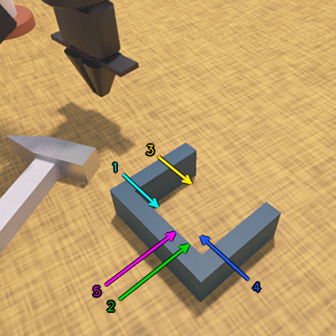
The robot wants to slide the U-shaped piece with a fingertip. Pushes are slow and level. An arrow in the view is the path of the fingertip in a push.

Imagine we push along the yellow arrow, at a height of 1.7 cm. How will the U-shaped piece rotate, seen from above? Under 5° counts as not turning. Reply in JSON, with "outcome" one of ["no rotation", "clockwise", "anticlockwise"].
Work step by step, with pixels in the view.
The push goes from [158, 157] to [190, 182].
In the view, it goes mostly right.
The center of mass is at [182, 220].
The push's line passes above the center of mass.
Pushing right, above the center of mass, turns it clockwise.
Answer: {"outcome": "clockwise"}
